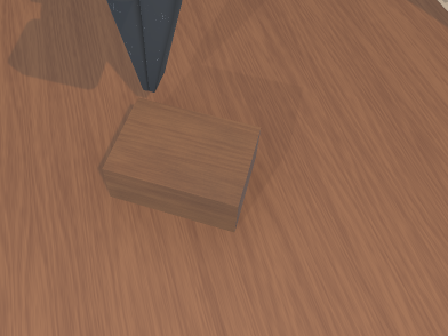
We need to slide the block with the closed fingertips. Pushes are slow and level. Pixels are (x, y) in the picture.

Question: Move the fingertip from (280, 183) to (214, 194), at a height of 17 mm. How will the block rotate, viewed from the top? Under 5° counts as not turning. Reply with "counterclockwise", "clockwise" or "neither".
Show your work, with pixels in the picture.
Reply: In the picture, it goes mostly left.
The center of mass is at (184, 162).
The push's line passes below the center of mass.
Pushing left, below the center of mass, turns it clockwise.
Answer: clockwise
